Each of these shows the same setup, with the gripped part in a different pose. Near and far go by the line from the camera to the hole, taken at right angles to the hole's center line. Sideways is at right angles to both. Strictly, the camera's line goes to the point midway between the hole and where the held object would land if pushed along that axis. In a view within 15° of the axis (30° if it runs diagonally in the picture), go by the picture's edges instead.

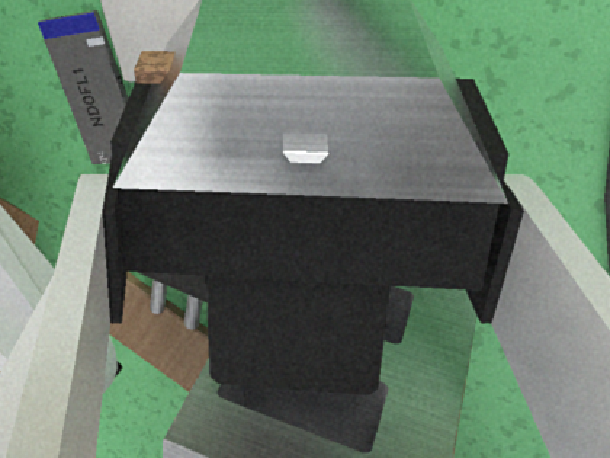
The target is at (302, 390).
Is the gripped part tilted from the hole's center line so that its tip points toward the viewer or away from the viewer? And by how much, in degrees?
0°

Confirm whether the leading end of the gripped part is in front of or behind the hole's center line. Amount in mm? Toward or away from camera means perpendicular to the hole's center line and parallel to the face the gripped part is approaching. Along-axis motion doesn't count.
In front, 1.6 mm

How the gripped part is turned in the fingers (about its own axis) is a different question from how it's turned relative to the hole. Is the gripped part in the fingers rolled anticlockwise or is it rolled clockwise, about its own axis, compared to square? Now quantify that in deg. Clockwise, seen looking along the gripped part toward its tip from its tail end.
Clockwise, 7°
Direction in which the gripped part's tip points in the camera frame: [0.04, 0.87, 0.48]

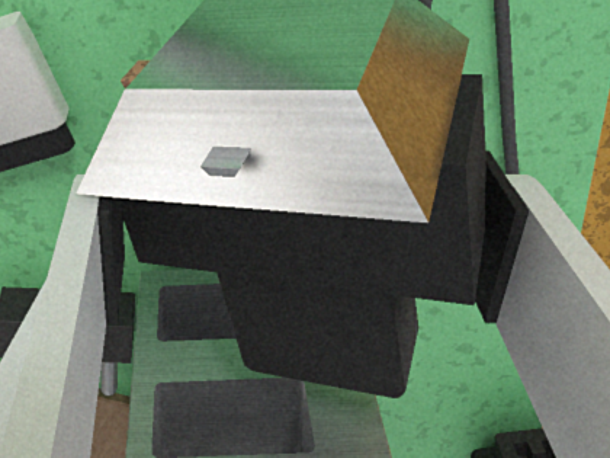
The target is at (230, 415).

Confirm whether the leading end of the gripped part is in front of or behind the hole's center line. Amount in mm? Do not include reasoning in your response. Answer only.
Behind, 5.5 mm

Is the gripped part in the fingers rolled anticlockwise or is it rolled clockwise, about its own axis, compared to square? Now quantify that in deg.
Clockwise, 24°
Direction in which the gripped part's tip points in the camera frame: [0.23, 0.84, 0.48]

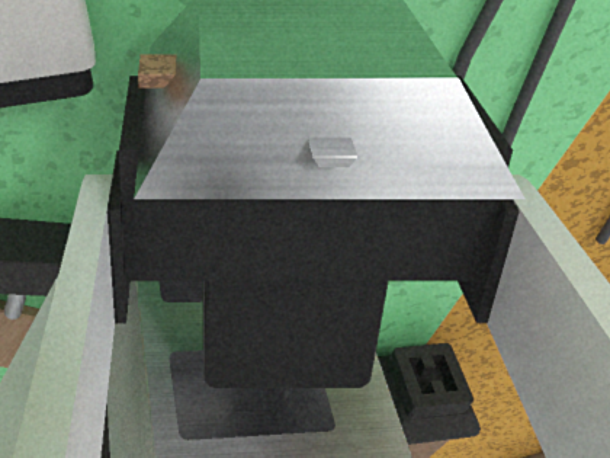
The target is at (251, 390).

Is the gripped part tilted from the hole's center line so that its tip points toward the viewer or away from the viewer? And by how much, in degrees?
Toward, 6°

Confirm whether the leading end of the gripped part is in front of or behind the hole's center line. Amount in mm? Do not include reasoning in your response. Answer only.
Behind, 5.8 mm

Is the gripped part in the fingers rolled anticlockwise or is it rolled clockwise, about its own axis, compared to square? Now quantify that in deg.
0°
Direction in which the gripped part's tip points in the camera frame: [0.00, 0.87, 0.50]

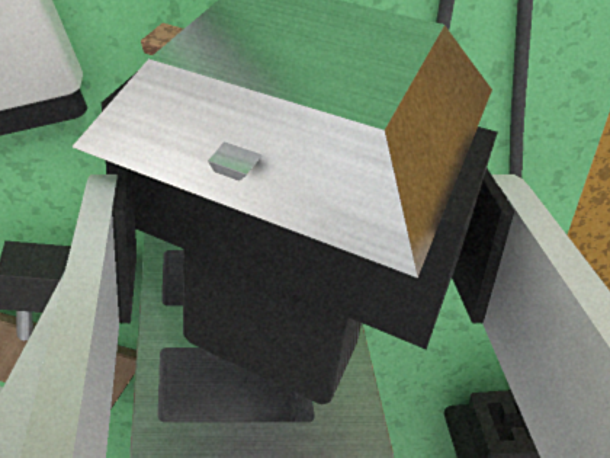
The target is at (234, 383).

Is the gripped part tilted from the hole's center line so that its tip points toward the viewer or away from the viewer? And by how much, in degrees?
0°

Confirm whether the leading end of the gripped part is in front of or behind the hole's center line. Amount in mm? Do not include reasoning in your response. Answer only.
Behind, 1.5 mm

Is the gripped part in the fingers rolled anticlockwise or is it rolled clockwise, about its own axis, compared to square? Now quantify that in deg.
Clockwise, 29°
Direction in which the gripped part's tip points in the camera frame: [-0.01, 0.82, 0.57]

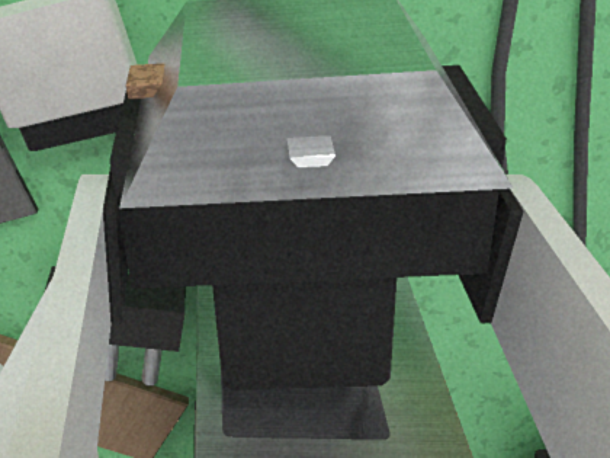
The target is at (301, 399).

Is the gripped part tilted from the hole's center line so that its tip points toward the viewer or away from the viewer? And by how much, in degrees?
Away, 3°

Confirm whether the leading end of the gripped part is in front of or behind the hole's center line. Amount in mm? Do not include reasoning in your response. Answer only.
Behind, 3.1 mm

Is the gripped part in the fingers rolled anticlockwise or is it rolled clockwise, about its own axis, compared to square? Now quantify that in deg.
Clockwise, 2°
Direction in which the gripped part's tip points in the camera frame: [0.09, 0.87, 0.49]

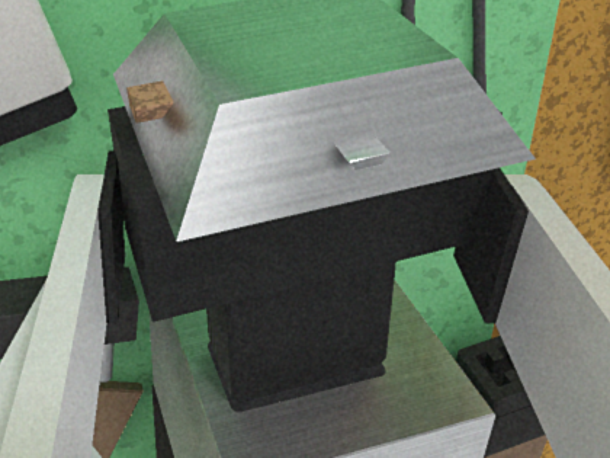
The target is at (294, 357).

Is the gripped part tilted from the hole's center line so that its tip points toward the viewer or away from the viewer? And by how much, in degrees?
Away, 1°

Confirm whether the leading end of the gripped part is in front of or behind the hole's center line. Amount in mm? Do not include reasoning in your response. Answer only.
0.0 mm

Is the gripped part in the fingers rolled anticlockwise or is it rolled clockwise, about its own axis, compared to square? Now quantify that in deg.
Anticlockwise, 15°
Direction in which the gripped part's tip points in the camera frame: [0.07, 0.85, 0.52]

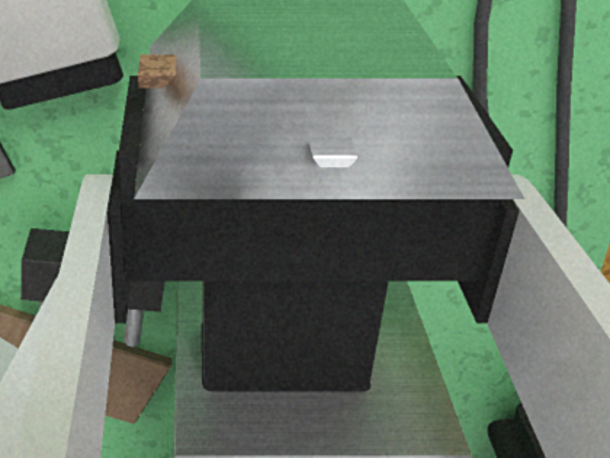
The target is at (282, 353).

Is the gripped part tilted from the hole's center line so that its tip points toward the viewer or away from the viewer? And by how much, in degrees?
0°

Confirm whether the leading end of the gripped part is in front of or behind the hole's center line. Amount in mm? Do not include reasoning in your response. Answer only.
0.0 mm

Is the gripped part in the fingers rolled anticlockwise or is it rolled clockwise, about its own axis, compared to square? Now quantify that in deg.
0°
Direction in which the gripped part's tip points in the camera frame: [0.00, 0.87, 0.50]
